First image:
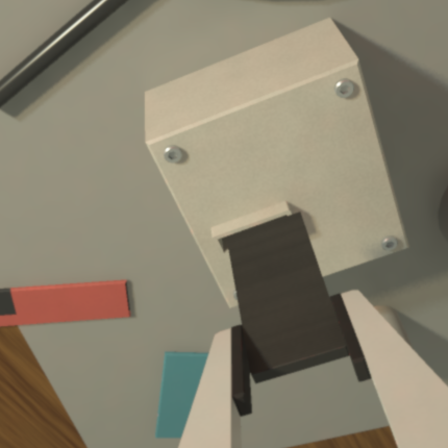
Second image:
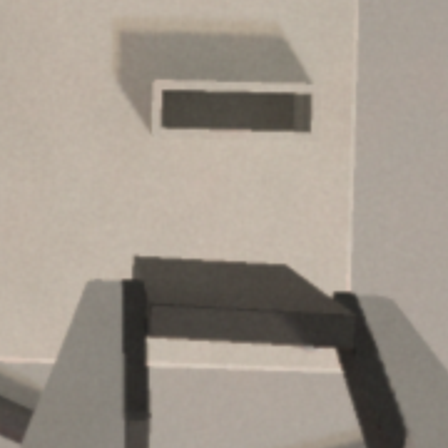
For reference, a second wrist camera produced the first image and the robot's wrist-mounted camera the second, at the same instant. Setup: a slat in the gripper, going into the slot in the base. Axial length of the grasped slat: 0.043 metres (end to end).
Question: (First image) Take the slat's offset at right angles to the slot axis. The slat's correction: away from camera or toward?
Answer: Away from the camera.
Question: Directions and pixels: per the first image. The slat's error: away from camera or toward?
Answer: Toward the camera.
